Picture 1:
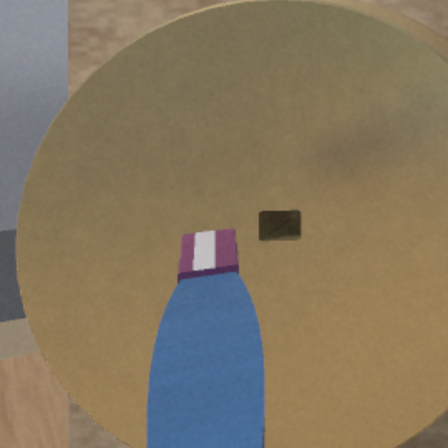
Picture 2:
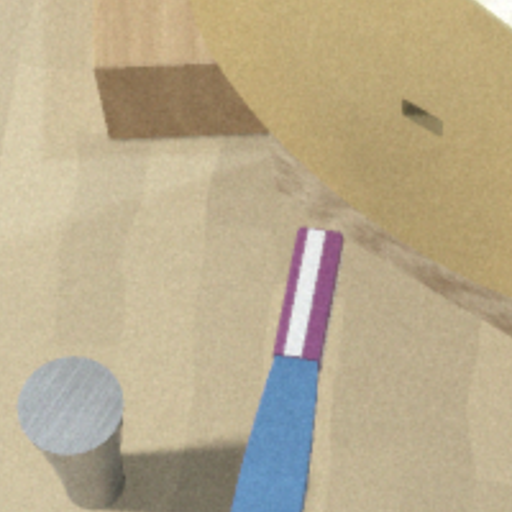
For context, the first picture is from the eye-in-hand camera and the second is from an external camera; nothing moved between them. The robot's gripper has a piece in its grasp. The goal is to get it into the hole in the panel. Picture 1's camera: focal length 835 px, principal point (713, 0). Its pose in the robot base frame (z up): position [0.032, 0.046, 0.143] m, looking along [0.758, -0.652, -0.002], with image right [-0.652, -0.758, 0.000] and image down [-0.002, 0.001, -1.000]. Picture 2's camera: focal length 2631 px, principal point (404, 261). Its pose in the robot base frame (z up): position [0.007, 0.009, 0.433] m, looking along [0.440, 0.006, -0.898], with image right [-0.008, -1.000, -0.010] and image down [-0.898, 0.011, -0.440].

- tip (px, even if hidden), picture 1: (209, 246)
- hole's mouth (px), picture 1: (279, 225)
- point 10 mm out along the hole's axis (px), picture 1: (254, 242)
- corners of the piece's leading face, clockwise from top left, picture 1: (185, 234), (232, 228), (232, 257), (185, 264)
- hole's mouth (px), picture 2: (422, 118)
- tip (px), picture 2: (321, 235)
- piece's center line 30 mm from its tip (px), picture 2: (282, 435)
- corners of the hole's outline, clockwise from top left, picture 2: (401, 97), (442, 120), (442, 138), (402, 115)
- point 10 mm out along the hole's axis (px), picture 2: (383, 169)
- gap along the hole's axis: 25.0 mm
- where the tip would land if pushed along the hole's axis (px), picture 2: (422, 104)
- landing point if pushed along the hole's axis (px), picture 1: (279, 203)
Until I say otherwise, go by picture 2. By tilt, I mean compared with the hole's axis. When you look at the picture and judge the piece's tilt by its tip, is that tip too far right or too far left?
The tip is too far left.
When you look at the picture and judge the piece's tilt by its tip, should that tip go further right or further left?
The tip should go further right.
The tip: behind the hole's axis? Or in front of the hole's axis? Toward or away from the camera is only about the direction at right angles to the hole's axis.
in front
